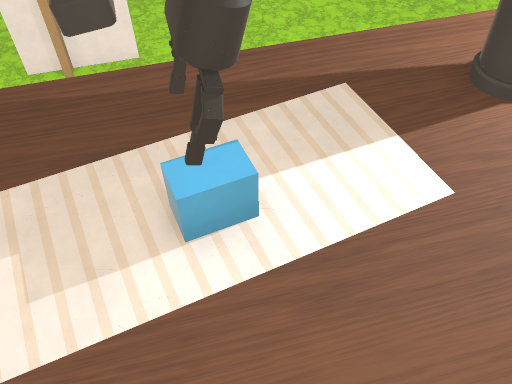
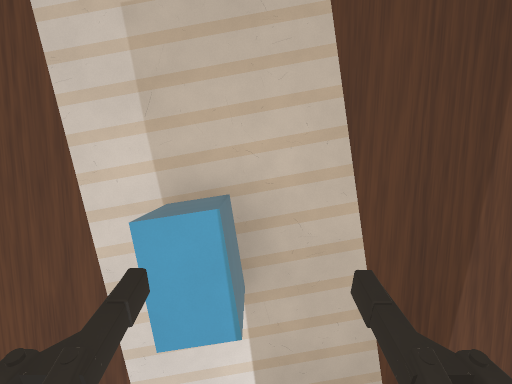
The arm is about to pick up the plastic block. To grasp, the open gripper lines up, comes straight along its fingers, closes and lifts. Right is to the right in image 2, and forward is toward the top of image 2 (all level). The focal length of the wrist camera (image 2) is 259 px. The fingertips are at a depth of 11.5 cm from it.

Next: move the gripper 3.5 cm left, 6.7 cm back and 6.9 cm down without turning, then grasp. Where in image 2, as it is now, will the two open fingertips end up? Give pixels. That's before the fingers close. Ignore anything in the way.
[143, 325] and [265, 326]

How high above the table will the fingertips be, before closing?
1.7 cm

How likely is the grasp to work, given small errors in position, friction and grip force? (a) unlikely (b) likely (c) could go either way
a
